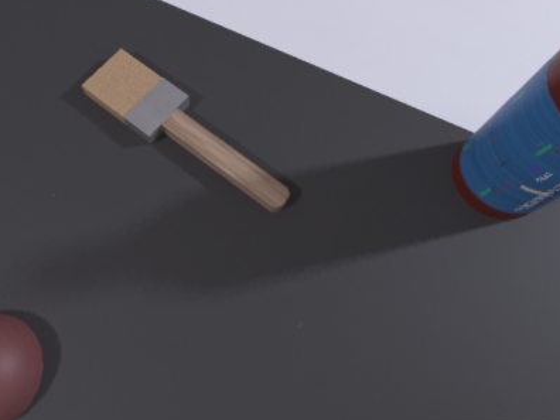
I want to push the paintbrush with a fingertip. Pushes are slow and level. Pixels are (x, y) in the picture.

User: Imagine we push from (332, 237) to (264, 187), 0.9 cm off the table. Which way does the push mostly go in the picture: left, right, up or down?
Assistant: left

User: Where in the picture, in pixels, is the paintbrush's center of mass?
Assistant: (170, 120)

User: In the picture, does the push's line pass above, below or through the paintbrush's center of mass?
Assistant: Through it

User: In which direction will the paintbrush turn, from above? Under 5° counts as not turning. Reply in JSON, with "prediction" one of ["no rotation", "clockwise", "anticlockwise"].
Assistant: {"prediction": "no rotation"}
